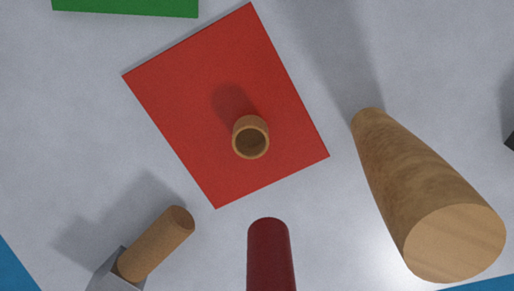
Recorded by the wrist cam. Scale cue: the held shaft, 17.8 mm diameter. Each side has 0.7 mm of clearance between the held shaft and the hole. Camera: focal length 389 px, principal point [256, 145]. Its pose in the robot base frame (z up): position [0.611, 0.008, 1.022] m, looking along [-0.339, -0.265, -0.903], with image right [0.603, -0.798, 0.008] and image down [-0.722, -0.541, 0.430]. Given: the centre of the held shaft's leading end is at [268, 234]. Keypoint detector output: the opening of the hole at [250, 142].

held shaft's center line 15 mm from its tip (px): [269, 258]
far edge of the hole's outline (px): [250, 156]
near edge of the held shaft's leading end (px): [268, 216]
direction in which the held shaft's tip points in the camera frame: [-0.01, -0.43, 0.90]
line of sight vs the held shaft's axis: 38.4°
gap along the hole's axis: 85 mm
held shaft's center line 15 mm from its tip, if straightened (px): [269, 258]
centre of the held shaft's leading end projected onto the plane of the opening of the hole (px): [263, 146]
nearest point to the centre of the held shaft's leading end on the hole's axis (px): [248, 228]

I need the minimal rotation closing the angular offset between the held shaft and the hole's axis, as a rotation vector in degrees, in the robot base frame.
[0, 0, 0]

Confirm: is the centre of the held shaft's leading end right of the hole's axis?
yes

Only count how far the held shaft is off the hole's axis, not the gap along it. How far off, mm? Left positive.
-8 mm

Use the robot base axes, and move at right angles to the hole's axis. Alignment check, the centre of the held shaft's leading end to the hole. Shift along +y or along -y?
+y

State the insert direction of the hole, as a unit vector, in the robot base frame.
[0.00, 0.00, -1.00]

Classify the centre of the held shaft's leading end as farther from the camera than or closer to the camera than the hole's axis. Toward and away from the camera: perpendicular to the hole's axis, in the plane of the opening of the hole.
farther
